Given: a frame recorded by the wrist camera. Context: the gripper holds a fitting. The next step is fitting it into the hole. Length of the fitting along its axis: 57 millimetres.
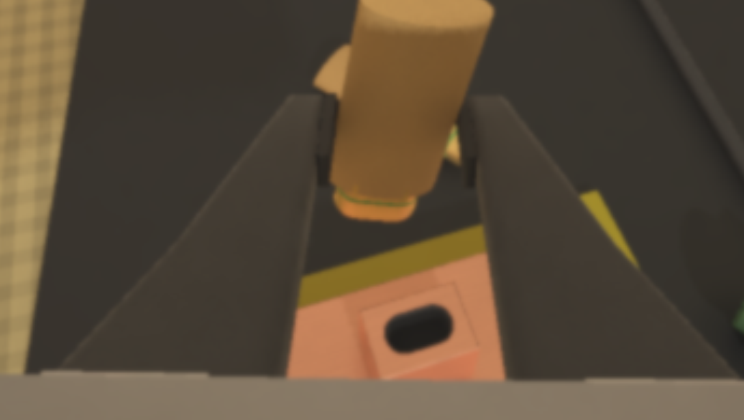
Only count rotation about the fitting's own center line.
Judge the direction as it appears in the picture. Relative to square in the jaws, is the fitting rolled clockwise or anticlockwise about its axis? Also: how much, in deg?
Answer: 0°

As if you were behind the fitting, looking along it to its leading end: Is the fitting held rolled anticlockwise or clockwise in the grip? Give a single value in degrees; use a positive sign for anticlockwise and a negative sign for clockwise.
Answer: 0

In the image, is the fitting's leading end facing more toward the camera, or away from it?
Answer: away

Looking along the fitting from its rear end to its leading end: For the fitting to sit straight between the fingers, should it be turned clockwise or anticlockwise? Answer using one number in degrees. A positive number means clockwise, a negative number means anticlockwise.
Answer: 0
